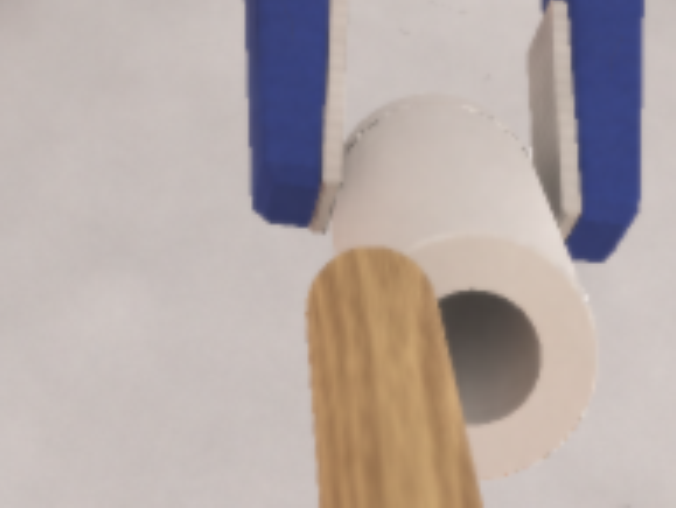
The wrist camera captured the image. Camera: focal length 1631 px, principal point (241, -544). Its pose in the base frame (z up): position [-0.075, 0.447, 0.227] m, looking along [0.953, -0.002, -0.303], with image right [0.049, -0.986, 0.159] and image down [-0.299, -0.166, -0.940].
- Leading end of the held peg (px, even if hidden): (370, 304)
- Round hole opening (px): (473, 357)
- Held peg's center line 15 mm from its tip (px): (384, 397)
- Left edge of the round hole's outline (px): (406, 371)
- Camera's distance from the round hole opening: 18.3 cm
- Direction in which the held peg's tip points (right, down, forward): [0.00, -0.01, 1.00]
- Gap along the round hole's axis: 3.8 mm
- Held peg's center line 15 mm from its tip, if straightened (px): (384, 397)
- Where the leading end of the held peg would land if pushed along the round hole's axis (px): (367, 284)
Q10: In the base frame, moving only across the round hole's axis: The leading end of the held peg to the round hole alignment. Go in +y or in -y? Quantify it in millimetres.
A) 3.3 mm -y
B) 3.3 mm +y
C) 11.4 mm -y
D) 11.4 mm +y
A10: C
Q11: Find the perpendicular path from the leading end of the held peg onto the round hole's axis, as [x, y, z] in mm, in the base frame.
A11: [-1.6, -11.4, -5.1]
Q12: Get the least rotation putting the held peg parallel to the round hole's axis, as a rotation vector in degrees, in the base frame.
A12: [0, 0, 0]
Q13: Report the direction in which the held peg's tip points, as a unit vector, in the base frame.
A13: [0.96, 0.00, -0.29]
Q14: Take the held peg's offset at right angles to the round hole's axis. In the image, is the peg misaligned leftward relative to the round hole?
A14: Yes
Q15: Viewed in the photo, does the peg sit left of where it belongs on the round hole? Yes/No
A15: Yes
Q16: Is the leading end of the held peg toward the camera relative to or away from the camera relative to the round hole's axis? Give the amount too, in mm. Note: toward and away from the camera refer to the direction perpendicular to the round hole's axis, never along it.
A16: Toward, 9.1 mm
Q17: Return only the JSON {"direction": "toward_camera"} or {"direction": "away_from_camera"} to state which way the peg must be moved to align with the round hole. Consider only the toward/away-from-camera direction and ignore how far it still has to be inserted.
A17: {"direction": "away_from_camera"}
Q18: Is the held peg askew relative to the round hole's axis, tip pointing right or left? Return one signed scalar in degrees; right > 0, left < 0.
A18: 0
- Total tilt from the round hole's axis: 0°
